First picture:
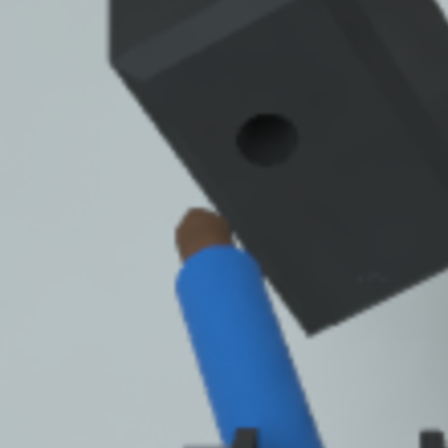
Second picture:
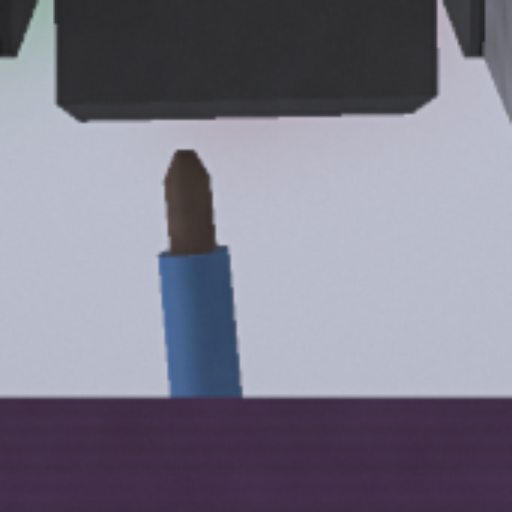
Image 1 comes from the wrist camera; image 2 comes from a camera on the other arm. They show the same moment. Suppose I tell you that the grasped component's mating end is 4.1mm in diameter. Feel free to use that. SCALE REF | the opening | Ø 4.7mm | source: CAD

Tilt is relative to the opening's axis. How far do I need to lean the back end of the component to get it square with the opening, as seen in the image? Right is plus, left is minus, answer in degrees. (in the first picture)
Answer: -9°
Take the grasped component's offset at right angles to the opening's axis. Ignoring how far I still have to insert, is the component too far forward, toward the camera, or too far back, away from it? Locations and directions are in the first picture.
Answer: It's too far back.
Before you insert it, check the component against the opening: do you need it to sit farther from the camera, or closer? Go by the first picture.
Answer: Closer
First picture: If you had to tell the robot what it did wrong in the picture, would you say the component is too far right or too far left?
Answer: I'd say it's too far left.
